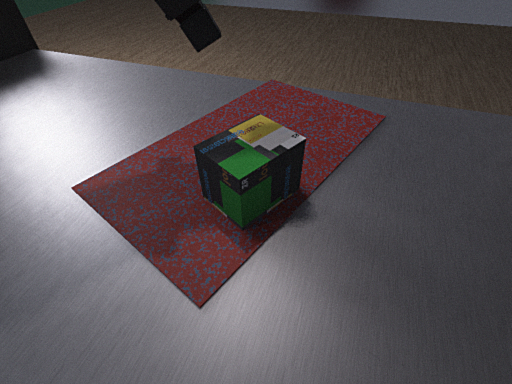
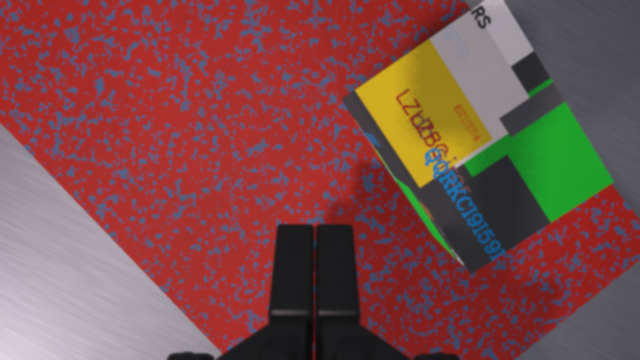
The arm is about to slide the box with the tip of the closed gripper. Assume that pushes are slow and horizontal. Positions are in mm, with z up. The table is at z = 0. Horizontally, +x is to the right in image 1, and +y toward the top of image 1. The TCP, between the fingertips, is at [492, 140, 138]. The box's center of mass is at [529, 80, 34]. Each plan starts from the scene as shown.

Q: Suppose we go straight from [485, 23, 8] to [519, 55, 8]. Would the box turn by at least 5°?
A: Yes.

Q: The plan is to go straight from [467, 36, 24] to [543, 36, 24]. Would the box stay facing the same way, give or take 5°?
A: No.

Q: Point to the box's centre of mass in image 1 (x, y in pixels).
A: [251, 169]

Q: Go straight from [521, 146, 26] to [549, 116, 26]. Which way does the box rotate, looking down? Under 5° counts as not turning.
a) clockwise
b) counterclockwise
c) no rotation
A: a

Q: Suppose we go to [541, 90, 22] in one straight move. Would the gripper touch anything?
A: Yes.

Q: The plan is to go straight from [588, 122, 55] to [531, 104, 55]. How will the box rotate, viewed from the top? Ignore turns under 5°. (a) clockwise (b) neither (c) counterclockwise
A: c

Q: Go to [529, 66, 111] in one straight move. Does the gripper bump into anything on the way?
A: No

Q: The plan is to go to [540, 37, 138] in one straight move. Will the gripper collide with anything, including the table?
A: No.
